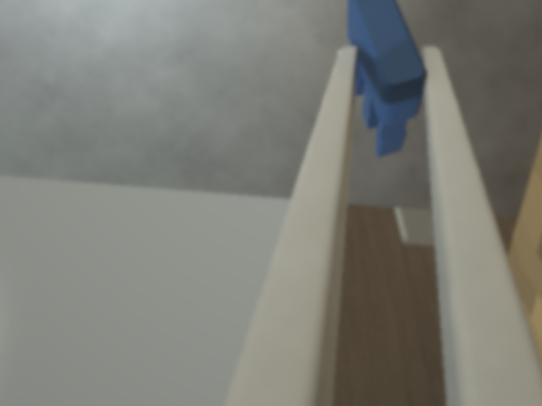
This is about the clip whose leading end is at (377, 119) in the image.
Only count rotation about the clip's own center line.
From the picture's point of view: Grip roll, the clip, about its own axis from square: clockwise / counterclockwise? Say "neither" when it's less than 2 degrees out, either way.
counterclockwise
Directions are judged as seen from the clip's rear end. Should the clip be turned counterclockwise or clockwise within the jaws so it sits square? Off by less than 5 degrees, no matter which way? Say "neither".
clockwise
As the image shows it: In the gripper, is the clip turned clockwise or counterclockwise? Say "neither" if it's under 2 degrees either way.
counterclockwise
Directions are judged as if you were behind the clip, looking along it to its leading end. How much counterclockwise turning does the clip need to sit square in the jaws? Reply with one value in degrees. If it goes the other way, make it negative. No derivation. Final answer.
-20
